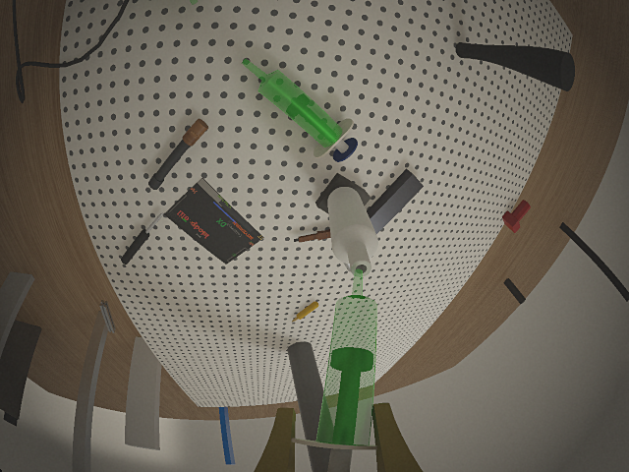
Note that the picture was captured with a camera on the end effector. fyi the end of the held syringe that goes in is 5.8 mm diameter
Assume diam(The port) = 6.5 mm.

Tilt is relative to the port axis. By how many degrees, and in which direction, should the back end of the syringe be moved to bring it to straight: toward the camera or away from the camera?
11°, toward the camera
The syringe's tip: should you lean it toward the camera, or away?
away
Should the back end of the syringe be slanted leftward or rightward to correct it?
It should be slanted rightward.
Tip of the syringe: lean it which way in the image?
Left
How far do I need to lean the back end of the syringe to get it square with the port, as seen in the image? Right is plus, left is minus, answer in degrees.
12°
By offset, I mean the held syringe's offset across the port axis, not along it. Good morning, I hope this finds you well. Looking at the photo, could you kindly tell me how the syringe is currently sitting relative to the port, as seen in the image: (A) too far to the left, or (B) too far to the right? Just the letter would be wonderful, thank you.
A
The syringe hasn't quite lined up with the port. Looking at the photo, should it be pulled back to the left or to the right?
It should be pulled back to the right.
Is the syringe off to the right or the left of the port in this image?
The left
